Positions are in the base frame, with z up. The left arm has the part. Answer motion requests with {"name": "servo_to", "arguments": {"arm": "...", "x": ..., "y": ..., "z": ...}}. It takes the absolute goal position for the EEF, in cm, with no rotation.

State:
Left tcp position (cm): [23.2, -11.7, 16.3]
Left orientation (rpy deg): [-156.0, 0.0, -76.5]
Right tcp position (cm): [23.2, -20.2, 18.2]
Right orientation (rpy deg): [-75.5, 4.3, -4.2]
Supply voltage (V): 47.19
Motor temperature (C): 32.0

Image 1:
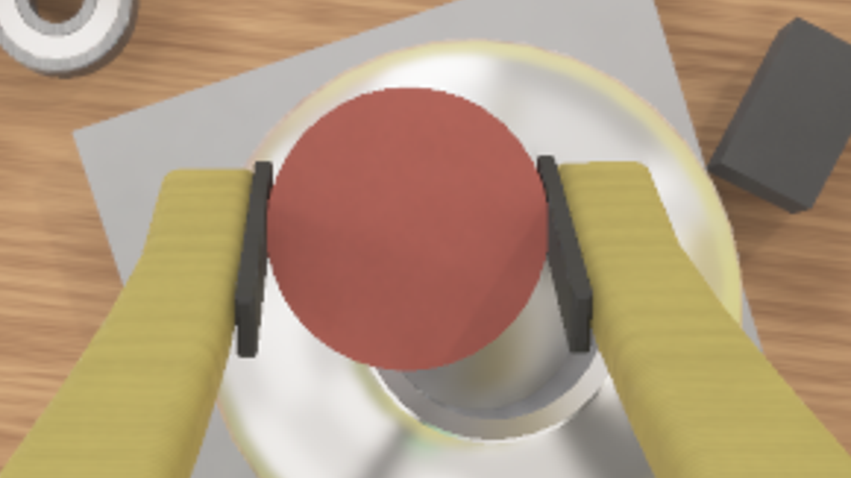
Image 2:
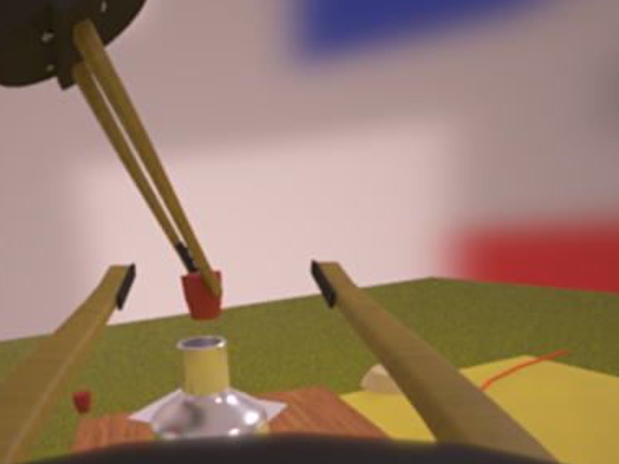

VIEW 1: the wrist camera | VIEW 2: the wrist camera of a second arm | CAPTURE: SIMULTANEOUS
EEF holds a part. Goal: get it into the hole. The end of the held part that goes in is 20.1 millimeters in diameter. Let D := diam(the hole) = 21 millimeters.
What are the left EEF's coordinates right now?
[23.2, -11.7, 16.3]
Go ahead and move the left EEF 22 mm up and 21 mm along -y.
{"name": "servo_to", "arguments": {"arm": "left", "x": 23.2, "y": -13.8, "z": 18.5}}
